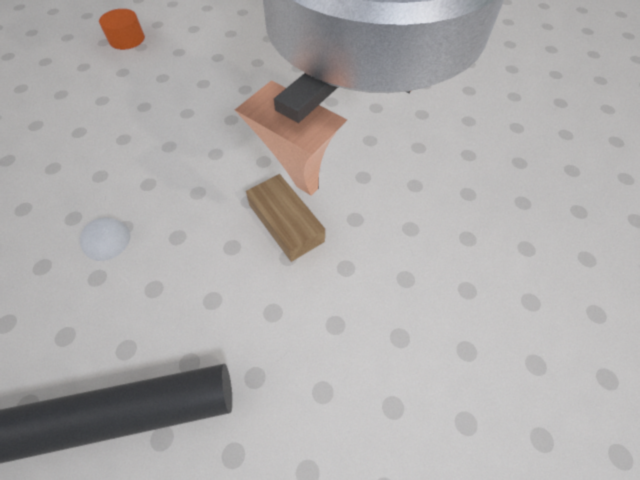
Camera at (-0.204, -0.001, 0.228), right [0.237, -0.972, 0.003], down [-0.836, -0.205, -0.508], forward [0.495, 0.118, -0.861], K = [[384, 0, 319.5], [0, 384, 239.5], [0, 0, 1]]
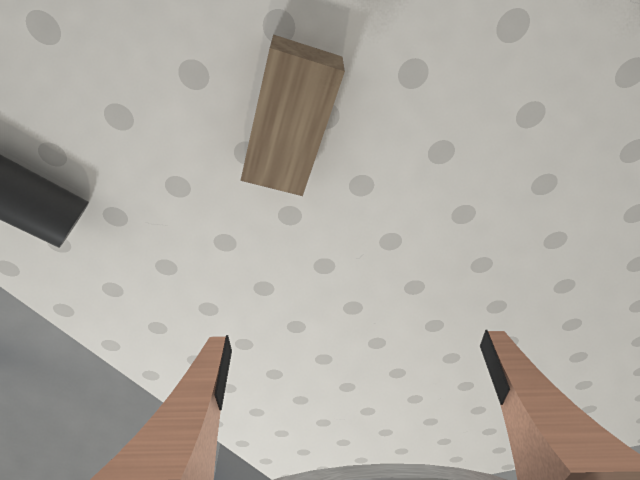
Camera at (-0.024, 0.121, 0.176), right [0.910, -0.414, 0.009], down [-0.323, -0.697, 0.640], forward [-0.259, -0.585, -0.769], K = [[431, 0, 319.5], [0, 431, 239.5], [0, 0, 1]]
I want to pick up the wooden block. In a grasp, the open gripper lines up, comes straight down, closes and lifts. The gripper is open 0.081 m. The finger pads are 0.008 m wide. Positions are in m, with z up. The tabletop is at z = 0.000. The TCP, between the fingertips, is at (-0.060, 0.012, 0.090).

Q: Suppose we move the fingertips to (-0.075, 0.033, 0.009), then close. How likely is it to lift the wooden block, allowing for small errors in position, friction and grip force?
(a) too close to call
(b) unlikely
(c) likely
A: c
